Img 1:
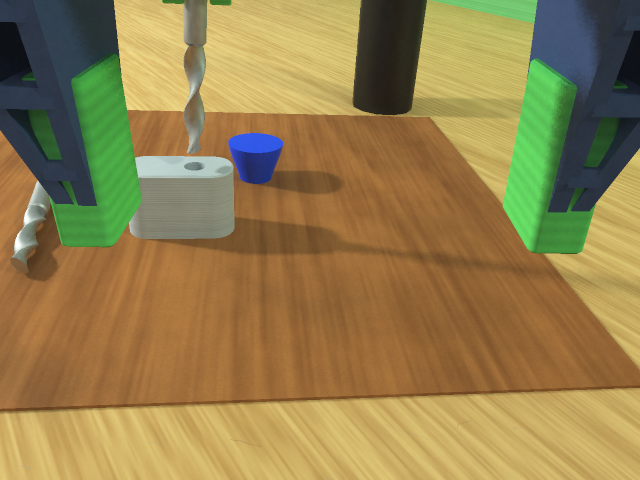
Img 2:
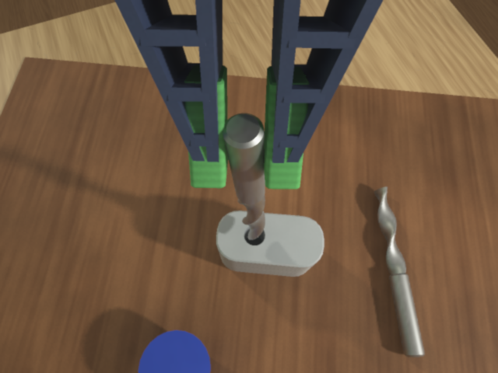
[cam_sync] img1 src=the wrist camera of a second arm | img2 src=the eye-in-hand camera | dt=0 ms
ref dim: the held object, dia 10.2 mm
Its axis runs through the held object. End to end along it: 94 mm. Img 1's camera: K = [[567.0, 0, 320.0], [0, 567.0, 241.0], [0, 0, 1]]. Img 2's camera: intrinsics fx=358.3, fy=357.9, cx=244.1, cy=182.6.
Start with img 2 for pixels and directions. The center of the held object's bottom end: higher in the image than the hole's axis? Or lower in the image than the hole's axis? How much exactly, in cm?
0.0 cm
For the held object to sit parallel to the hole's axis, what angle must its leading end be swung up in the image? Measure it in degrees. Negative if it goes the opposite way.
1
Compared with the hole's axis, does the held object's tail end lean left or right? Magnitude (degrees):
Left, 4 deg
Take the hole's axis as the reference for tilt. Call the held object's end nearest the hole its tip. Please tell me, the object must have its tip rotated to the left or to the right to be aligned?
To the left.
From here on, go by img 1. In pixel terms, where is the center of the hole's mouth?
(194, 166)
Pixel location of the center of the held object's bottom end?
(193, 150)
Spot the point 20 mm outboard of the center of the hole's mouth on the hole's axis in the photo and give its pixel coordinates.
(192, 128)
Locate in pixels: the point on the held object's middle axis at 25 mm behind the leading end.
(194, 101)
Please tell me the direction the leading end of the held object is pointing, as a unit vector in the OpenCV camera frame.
[-0.12, 0.85, 0.51]
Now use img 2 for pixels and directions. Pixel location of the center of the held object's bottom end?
(255, 230)
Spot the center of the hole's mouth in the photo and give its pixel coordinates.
(254, 235)
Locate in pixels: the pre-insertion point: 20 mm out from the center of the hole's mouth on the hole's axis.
(255, 224)
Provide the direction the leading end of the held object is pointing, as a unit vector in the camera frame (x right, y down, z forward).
[0.06, 0.39, 0.92]
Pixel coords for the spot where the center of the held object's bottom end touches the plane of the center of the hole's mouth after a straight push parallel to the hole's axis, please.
(254, 235)
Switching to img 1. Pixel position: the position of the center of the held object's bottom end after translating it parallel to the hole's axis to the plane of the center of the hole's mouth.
(194, 166)
